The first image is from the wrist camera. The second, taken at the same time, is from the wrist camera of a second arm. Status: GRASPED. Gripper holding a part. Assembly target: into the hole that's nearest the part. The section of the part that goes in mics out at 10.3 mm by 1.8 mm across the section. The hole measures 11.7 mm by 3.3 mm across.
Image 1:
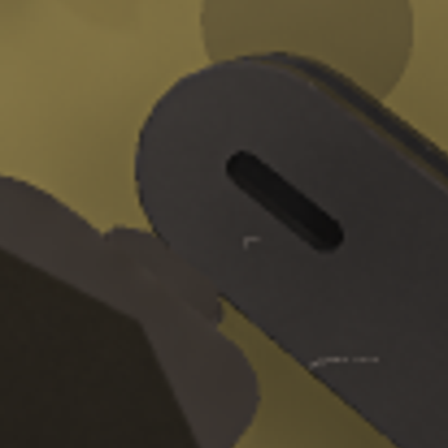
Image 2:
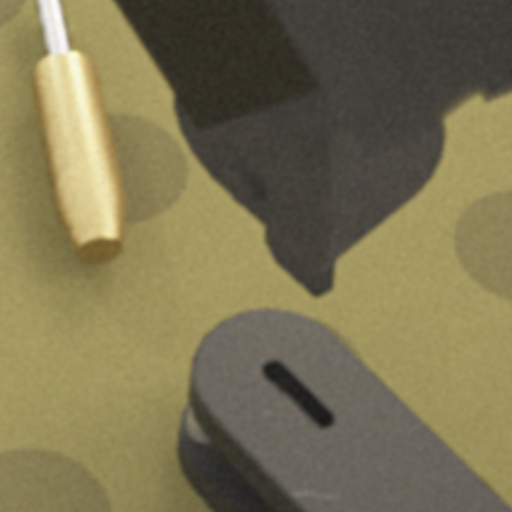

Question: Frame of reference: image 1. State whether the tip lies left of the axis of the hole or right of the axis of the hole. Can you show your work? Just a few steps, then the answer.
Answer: Tip at (178, 264), hole at (283, 201)
Gap along the axis ≈ 25.5 mm
Pushed straight in, it lands at (242, 220)
Its miss has a component of 42.7 px left
Scale that way ≈ 11.56 px/mm
Offset = 42.7 / 11.56 = 3.7 mm
So: Left
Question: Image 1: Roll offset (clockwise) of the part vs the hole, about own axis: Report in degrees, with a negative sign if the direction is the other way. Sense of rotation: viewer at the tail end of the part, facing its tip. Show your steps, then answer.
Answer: Across its tip, its midline runs from (140, 233) to (216, 295)
Matched to the hole, that would run from (141, 232) to (215, 296)
So it's rolled about 2° counterclockwise
So: -2
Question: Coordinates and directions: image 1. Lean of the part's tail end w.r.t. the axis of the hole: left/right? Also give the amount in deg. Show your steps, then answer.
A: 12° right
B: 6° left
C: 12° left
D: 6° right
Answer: Tip at (178, 264)
10 mm back along its center line: (133, 301)
If it were straight, that would be at (147, 286)
The difference has a component of 14.1 px left
At about 13.97 px/mm, that's 14.1 / 13.97 = 1.0 mm
Its tail end leans asin(1.0 / 10) = 6° that way, so its tip points right
So: B
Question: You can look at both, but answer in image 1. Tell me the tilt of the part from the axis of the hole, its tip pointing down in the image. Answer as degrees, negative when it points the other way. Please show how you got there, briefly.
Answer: Tip at (178, 264)
10 mm back along its center line: (133, 301)
If it were straight, that would be at (147, 286)
The difference has a component of 17.4 px down in the image
At about 14.19 px/mm, that's 17.4 / 14.19 = 1.2 mm
Its tail end leans asin(1.2 / 10) = 7° that way, so its tip points up in the image
So: -7
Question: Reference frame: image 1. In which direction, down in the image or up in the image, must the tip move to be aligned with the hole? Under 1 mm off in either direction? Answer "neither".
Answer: Up
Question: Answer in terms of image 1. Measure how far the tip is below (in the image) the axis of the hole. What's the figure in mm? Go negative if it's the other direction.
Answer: 1.9
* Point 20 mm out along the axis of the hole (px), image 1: (240, 232)
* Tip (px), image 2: (297, 276)
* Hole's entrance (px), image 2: (298, 394)
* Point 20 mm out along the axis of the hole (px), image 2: (324, 298)
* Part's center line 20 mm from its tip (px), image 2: (303, 176)
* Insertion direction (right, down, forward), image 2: [-0.06, 0.57, 0.82]
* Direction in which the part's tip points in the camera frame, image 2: [0.07, 0.48, 0.87]
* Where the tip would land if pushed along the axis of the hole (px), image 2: (265, 400)
